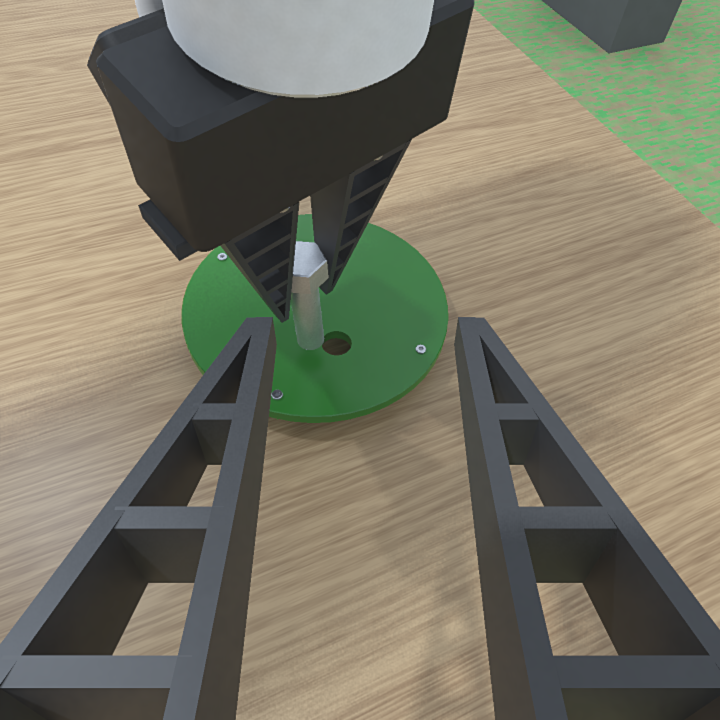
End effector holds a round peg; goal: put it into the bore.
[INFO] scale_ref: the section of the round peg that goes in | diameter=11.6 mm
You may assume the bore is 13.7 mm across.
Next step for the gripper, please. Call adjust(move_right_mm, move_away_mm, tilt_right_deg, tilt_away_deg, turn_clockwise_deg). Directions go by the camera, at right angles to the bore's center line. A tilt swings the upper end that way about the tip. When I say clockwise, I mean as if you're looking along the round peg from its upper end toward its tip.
adjust(11.2, 4.0, 4, 0, 0)

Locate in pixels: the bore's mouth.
[336, 343]

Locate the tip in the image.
[310, 339]

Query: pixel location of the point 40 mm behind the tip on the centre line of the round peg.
[301, 274]

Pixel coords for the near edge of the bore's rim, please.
[336, 355]

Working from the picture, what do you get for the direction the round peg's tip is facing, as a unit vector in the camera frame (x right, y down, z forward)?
[0.01, 0.59, 0.81]

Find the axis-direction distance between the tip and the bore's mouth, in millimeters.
8 mm

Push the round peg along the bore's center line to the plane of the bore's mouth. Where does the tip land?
[311, 350]
